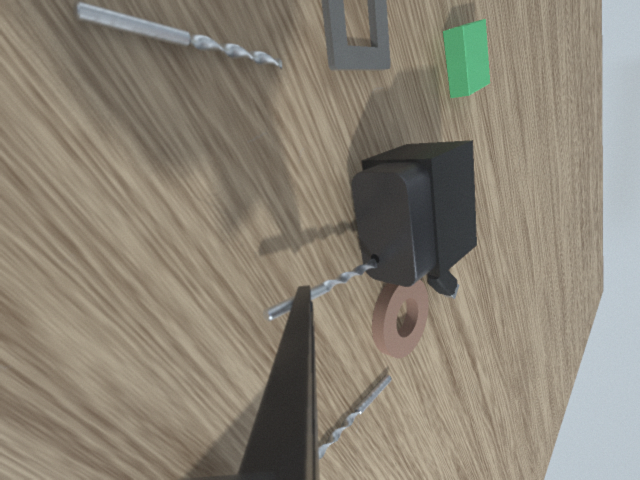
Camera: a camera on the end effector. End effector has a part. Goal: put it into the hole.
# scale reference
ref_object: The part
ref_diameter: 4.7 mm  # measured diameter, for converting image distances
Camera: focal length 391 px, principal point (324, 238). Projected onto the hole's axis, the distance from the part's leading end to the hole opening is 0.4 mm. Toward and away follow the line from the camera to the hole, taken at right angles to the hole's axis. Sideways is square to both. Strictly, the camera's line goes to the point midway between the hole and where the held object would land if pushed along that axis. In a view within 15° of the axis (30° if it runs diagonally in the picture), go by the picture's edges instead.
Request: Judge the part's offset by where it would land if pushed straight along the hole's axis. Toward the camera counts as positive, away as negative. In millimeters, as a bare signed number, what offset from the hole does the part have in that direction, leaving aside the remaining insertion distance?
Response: -1.3
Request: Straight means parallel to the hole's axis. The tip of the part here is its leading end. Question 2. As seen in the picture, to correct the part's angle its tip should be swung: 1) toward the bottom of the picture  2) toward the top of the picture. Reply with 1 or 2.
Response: 2
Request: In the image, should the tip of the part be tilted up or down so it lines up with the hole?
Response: up
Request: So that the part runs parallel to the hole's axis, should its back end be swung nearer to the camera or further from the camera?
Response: further
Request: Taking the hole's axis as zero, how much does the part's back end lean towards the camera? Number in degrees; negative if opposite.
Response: +7
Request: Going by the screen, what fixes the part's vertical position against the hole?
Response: Bring it higher
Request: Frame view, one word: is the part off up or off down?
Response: down
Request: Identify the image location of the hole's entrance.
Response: (375, 258)
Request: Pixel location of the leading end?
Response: (374, 263)
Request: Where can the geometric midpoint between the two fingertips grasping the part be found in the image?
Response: (306, 295)
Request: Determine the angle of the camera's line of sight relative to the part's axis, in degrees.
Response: 39°
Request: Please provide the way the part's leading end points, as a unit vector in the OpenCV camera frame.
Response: [0.66, -0.23, 0.72]
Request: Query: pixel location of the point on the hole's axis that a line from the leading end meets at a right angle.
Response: (374, 259)
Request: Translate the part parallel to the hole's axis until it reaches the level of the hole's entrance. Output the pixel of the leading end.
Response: (375, 262)
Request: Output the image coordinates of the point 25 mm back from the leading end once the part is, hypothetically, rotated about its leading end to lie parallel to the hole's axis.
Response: (341, 285)
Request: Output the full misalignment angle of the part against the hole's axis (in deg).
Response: 8°
